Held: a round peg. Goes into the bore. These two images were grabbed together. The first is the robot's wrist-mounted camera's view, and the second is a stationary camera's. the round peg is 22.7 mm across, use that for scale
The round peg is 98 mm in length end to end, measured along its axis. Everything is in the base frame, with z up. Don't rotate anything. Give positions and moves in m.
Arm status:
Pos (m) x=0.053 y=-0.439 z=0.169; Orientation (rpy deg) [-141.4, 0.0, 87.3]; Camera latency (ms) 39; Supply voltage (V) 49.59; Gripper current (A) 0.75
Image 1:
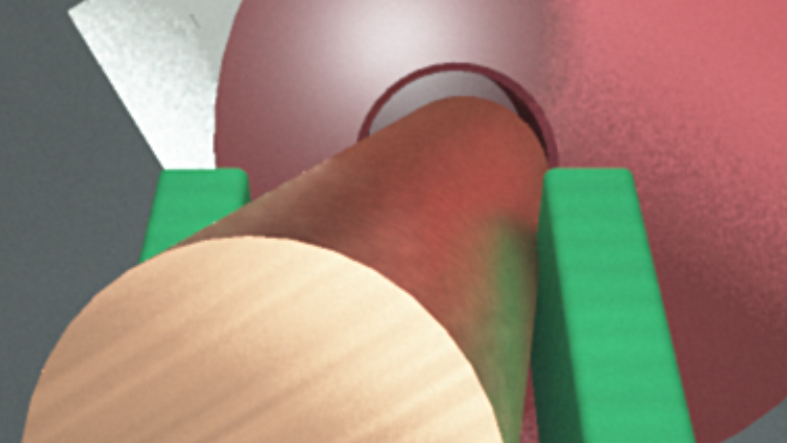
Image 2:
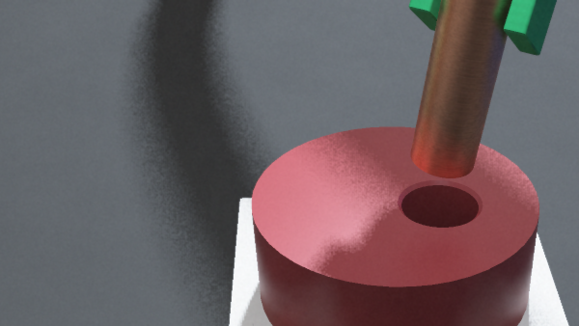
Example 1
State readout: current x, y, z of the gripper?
x=0.053 y=-0.439 z=0.169
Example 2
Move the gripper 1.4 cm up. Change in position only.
x=0.000 y=0.000 z=0.014
